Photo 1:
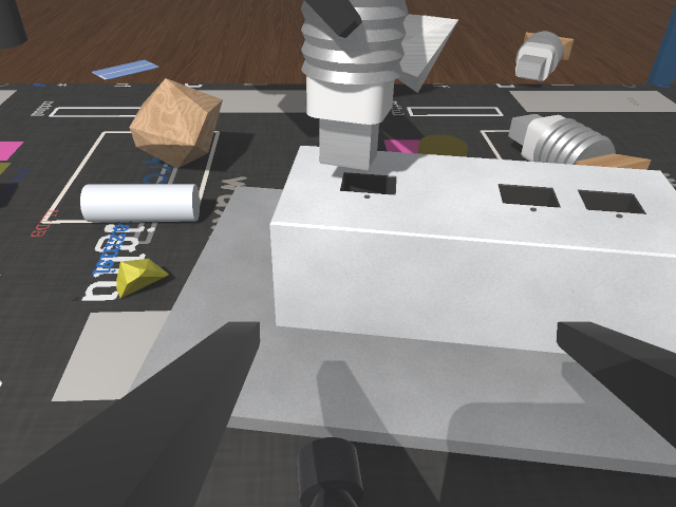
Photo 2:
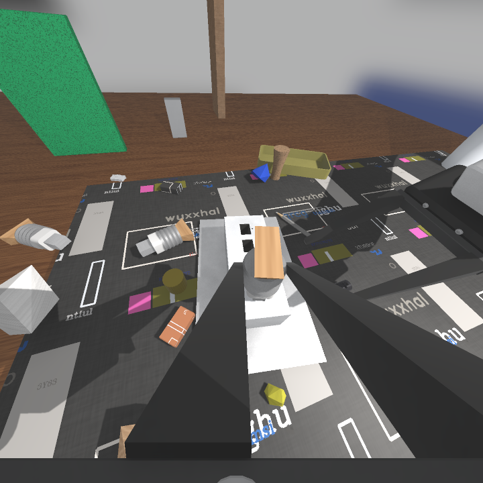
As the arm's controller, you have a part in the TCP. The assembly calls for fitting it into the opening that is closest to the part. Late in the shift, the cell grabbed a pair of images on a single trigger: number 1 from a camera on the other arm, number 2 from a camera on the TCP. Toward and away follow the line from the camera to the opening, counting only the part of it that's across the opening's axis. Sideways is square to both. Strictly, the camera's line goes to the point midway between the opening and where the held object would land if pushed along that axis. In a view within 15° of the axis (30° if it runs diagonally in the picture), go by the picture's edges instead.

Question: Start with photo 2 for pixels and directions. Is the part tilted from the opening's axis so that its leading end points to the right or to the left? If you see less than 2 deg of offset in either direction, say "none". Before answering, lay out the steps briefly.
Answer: Leading end at (258, 292)
50 mm back along its center line: (264, 267)
If it were straight, that would be at (268, 266)
The difference has a component of 3.8 px to the left
At about 1.38 px/mm, that's 3.8 / 1.38 = 2.8 mm
Its tail end leans asin(2.8 / 50) = 3° that way, so its leading end points to the right
Answer: right

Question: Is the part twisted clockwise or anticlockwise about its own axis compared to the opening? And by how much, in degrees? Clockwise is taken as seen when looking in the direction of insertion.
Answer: clockwise, 10 deg

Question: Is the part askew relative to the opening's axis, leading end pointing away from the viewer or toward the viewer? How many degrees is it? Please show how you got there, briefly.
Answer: If it were straight, the part would be seen about 23° from end-on
It's seen about 21° from end-on
Its tail end leans 23 - 21 = 2° toward the viewer, so its leading end points away from the viewer
Answer: away, 2 deg

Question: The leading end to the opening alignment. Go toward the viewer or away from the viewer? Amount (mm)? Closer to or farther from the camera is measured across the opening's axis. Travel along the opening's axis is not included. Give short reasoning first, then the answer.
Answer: Photo 2: leading end at (258, 292), opening at (255, 288)
Photo 1: leading end at (348, 160), opening at (368, 183)
Let g be the gap along the axis, d the offset away from photo 2's camera, and s the offset to the right in photo 2
s ≈ 3.8 mm
In photo 2 it looks -2.7 mm out along the axis: 0.4 g + 0.91 d - 0.02 s = -2.7
In photo 1 it looks 7.3 mm out along the axis: 0.87 g - 0.25 d - 0.42 s = 7.3
Solving: g = 8.3 mm, d = -6.6 mm
Answer: away, 6.6 mm
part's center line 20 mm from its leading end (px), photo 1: (350, 103)
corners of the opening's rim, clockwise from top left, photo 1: (344, 172), (395, 176), (394, 194), (341, 190)
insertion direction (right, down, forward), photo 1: [-0.02, 0.80, 0.60]
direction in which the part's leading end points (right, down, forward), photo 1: [-0.03, 0.84, 0.54]
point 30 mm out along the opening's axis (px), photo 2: (260, 274)
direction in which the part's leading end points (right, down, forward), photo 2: [0.00, 0.61, 0.80]
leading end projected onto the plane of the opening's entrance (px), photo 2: (257, 295)
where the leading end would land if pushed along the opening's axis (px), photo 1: (347, 181)
